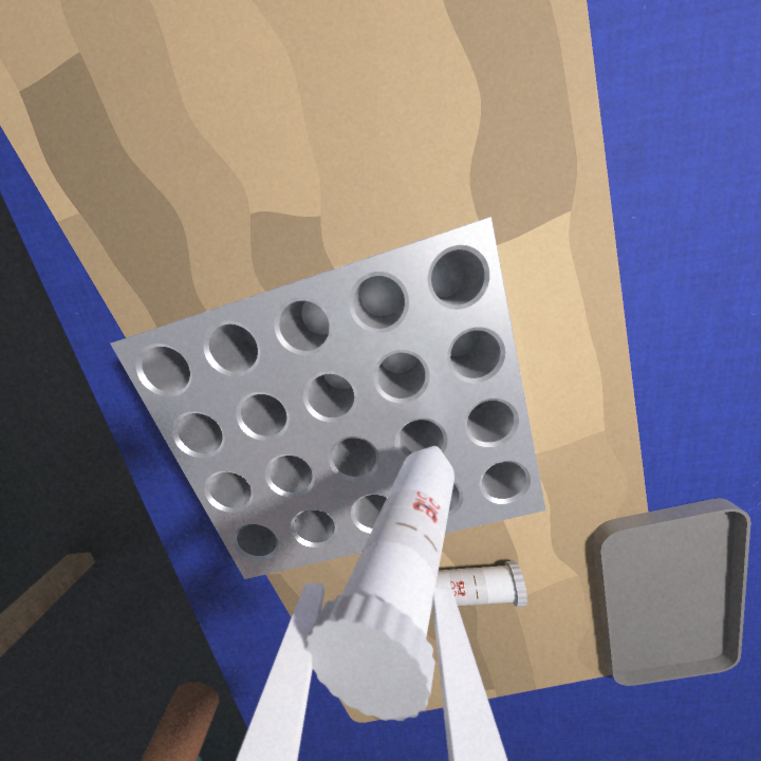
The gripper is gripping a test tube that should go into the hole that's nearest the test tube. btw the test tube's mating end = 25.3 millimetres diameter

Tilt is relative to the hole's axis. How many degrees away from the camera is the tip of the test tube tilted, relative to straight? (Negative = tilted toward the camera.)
5°
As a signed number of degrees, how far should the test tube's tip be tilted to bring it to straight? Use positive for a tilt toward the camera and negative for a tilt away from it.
+5°
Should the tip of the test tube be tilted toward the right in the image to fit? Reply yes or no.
no
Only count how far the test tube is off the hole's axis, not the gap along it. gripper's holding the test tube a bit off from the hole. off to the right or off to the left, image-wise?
to the right
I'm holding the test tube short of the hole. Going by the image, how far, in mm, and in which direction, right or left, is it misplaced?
6.3 mm, right
